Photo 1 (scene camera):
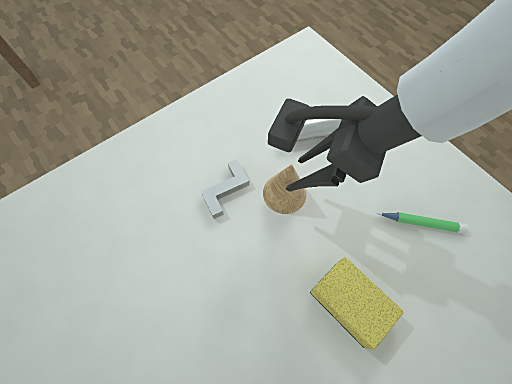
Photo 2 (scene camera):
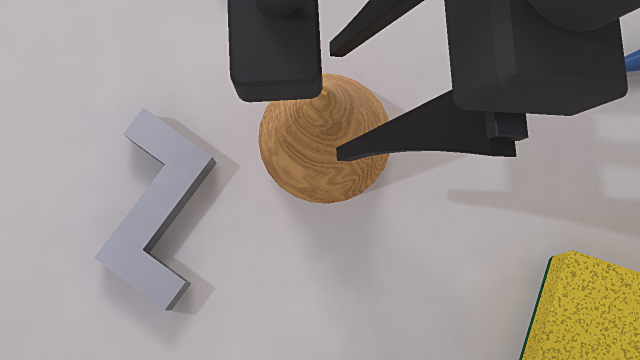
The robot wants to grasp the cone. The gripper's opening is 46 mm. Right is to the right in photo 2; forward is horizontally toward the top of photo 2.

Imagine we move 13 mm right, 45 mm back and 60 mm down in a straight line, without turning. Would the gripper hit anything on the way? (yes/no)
yes
